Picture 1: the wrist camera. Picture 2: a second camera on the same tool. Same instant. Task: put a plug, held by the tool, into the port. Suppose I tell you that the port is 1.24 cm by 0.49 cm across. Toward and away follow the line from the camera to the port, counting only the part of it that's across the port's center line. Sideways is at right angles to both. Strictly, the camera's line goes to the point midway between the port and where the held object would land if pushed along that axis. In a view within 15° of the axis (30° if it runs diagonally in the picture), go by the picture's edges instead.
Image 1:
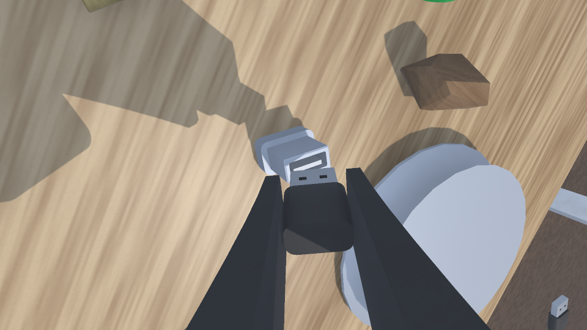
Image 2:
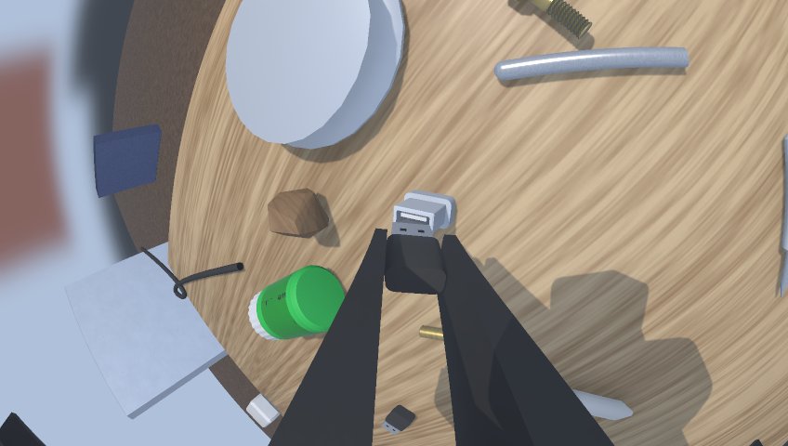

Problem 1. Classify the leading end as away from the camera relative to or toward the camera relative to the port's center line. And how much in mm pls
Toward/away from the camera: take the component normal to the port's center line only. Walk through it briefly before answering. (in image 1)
Image 1: leading end at [312, 176], port at [308, 164]
Image 2: leading end at [410, 229], port at [412, 220]
Let g be the gap along the axis, d the offset away from image 1's camera, and s the offset downward in image 1
s ≈ 2.1 mm
In image 1 it looks 2.7 mm out along the axis: 0.57 g + 0.82 d - 0.01 s = 2.7
In image 2 it looks 2.2 mm across the axis (down is positive): -1.0 d + 0.01 s = 2.2
Solving: g = 7.9 mm, d = -2.2 mm
=> Toward, 2.2 mm
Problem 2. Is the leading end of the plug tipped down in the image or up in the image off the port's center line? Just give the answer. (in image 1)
Up
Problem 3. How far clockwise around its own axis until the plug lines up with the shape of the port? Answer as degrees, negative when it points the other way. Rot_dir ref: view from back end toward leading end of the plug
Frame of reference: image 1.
-3
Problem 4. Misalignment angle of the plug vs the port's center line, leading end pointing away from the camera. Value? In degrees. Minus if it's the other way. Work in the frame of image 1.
20
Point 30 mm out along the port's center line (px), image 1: [372, 205]
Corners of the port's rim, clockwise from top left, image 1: [288, 163], [325, 150], [327, 165], [291, 178]
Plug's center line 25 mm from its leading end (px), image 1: [317, 226]
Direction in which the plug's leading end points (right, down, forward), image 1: [0.01, -0.39, 0.92]
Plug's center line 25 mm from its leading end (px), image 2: [414, 270]
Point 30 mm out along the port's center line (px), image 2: [364, 252]
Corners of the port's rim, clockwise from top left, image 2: [396, 210], [429, 217], [428, 230], [395, 223]
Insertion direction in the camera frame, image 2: [0.46, -0.30, 0.84]
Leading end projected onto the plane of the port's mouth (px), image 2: [420, 222]
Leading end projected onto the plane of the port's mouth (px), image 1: [299, 167]
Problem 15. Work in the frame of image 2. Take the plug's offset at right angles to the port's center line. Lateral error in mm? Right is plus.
3.0 mm
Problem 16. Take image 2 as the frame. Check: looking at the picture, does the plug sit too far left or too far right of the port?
Too far right
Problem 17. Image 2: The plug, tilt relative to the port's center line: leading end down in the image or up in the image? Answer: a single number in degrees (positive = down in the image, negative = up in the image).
-3
